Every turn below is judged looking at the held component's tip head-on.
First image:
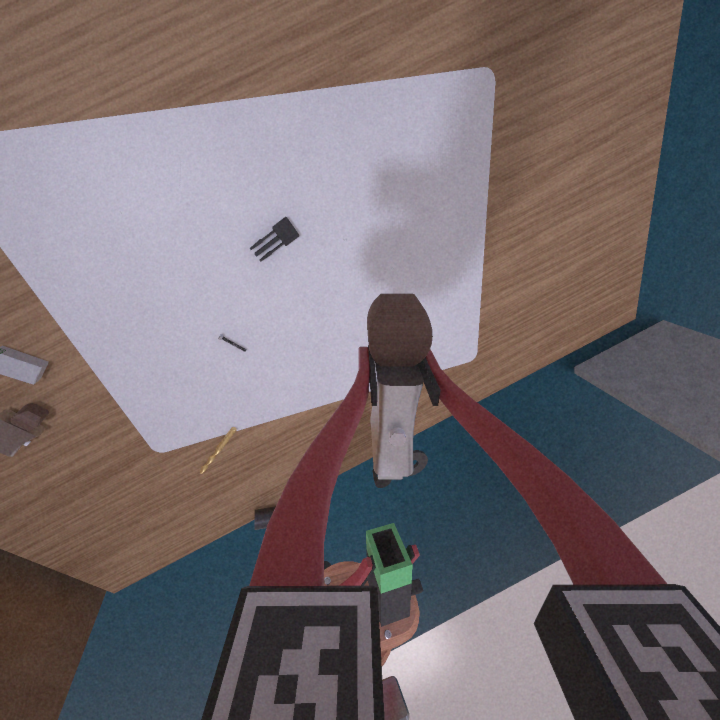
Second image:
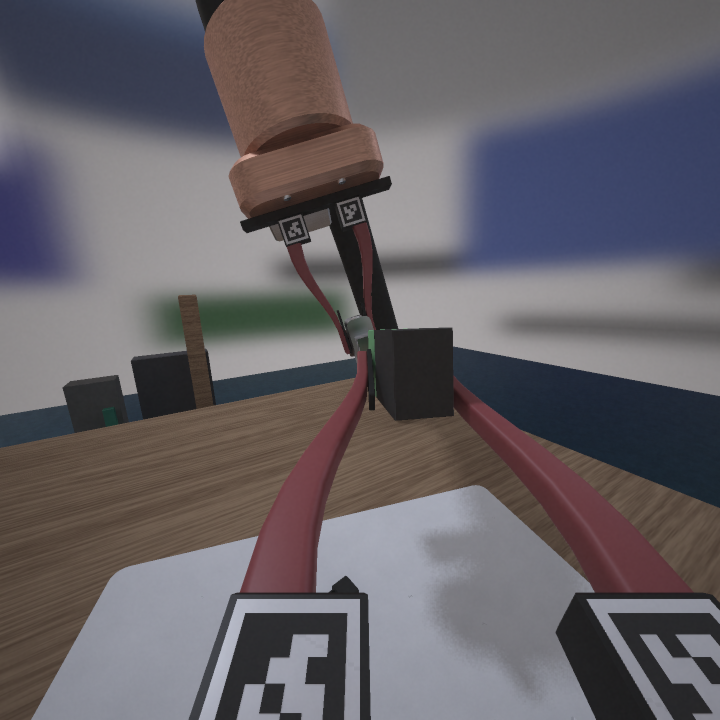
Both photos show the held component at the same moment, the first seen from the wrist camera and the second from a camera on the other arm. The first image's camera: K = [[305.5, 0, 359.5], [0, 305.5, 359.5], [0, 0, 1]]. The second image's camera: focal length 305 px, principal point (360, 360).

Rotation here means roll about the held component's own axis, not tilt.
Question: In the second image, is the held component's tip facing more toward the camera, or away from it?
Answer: Toward

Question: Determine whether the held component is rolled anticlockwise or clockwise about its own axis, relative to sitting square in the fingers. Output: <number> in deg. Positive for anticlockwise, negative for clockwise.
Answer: 0
